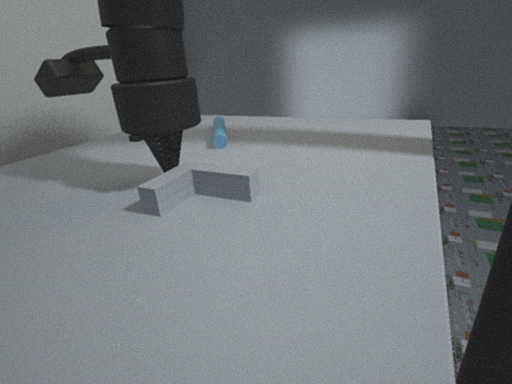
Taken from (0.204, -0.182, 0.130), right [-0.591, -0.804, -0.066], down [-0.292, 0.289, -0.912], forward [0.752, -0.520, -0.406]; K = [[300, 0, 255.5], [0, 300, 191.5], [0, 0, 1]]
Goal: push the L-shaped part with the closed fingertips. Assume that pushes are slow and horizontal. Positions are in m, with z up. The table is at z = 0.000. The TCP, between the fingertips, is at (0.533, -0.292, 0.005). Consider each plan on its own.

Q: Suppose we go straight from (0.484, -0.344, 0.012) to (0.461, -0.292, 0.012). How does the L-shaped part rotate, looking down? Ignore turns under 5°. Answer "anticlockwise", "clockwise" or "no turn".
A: clockwise

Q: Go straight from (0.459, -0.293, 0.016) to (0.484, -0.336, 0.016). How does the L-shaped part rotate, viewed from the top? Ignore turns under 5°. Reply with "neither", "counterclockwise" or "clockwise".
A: counterclockwise

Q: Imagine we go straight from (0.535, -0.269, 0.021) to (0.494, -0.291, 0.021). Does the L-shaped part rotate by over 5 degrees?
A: No.

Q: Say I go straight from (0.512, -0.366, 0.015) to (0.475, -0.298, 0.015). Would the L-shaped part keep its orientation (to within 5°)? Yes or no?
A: Yes

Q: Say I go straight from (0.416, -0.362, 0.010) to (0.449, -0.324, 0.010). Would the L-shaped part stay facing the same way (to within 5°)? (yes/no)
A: yes
